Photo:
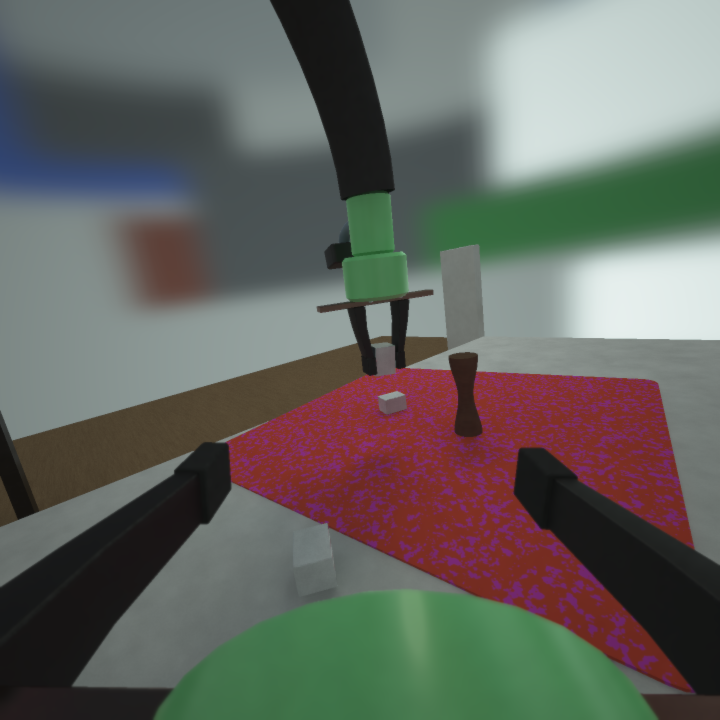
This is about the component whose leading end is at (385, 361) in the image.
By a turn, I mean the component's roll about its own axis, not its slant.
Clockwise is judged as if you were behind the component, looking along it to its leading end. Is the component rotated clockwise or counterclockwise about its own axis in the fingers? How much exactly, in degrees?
counterclockwise, 4°
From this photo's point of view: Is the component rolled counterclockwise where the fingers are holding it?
no
